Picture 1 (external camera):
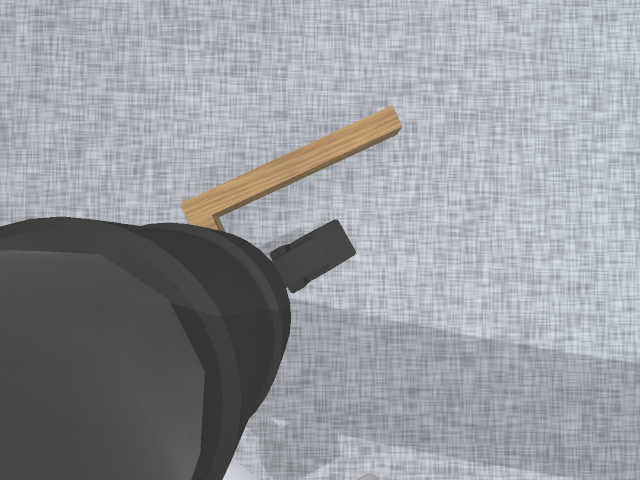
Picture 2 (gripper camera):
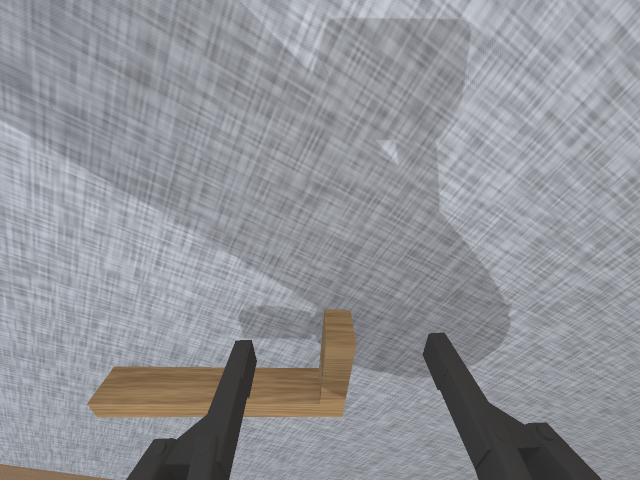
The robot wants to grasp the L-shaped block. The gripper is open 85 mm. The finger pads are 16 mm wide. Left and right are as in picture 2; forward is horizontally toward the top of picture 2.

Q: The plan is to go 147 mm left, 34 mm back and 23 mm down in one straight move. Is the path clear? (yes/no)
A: no
